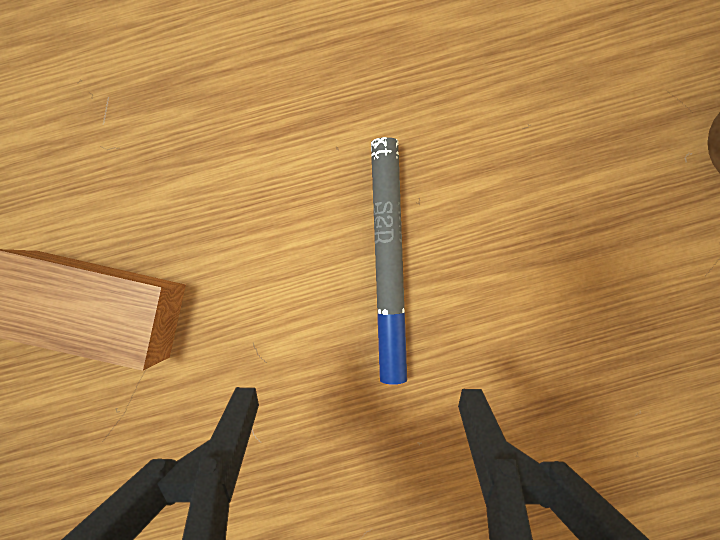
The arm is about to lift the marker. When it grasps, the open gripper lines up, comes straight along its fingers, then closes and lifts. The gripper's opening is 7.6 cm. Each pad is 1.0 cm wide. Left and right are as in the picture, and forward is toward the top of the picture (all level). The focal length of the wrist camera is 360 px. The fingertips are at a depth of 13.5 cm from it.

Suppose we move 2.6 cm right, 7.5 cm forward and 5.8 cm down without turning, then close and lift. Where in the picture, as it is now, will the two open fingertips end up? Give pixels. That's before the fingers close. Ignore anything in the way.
[337, 216] and [479, 217]

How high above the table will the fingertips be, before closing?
2.7 cm

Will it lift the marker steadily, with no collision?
No.
